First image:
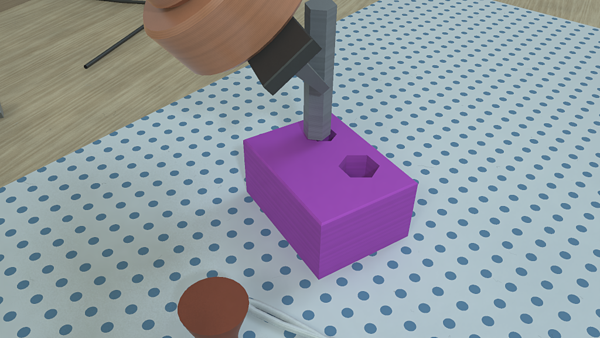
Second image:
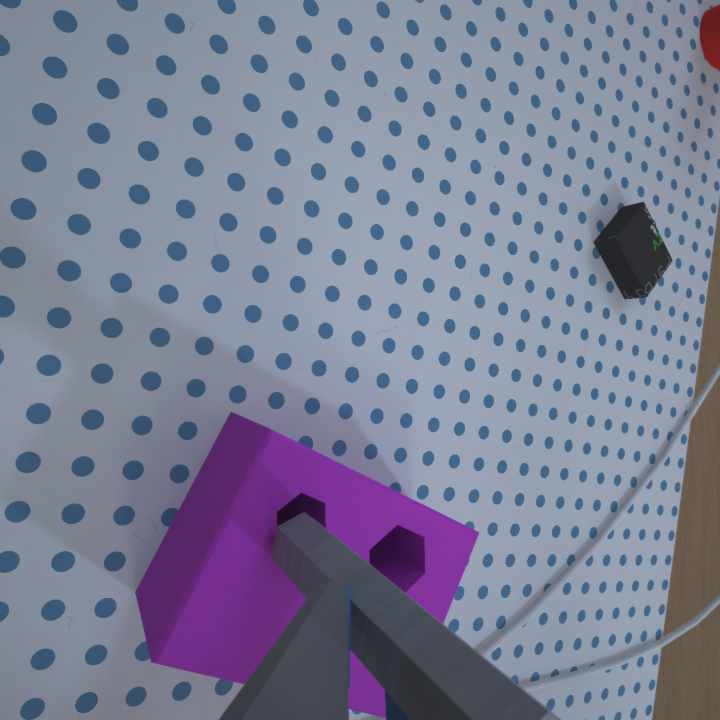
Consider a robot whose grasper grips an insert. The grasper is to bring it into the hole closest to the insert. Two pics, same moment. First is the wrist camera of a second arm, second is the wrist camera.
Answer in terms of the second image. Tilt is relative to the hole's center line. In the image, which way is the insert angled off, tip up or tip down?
Tip up
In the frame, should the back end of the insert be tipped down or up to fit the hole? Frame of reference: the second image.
up
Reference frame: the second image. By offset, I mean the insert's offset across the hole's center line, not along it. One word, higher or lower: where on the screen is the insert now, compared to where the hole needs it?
lower
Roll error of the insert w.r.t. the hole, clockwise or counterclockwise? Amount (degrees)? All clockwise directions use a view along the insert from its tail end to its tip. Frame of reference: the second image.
12° clockwise
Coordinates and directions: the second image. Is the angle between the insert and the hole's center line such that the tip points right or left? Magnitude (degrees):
1° left
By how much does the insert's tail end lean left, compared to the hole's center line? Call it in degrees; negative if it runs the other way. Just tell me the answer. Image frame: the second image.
-1
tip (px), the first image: (316, 132)
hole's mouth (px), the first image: (323, 134)
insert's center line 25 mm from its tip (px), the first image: (318, 91)
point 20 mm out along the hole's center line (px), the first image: (324, 101)
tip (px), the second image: (298, 542)
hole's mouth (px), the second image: (302, 522)
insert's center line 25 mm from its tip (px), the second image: (350, 591)
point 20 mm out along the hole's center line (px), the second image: (339, 551)
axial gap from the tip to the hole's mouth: 3 mm
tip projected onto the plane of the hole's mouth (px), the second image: (294, 538)
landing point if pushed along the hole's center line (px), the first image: (316, 136)
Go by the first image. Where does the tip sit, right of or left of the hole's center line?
left
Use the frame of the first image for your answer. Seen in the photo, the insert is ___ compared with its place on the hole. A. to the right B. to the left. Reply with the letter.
B
